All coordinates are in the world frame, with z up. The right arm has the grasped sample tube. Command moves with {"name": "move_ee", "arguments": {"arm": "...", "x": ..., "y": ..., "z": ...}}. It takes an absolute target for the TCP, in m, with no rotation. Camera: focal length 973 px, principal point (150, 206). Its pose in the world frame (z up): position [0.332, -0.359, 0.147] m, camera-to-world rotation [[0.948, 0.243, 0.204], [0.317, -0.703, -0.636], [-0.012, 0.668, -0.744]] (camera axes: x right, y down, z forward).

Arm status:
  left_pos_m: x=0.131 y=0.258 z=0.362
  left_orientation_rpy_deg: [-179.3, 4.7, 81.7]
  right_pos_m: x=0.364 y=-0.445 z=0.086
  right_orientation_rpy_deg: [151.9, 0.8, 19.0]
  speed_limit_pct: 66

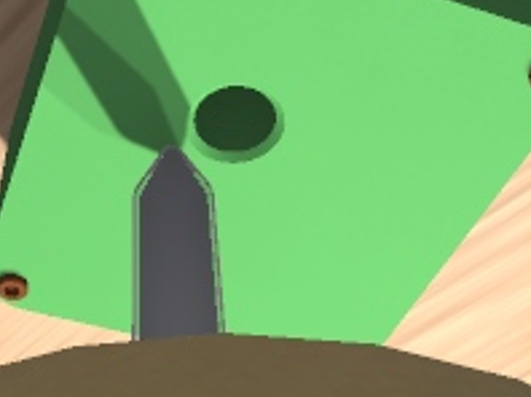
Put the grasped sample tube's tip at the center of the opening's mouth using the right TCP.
{"name": "move_ee", "arguments": {"arm": "right", "x": 0.371, "y": -0.438, "z": 0.086}}
